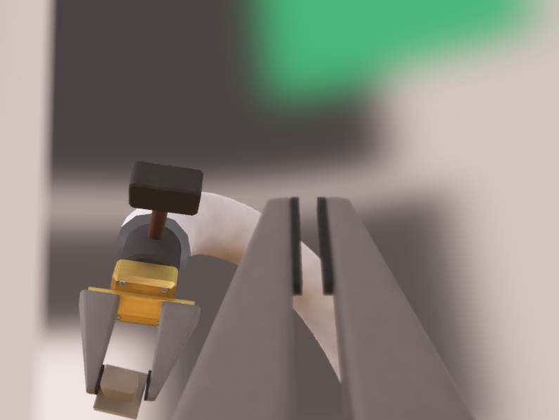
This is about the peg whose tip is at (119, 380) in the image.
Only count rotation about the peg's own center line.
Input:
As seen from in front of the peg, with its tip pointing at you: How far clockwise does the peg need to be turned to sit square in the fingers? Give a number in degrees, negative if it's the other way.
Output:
-6
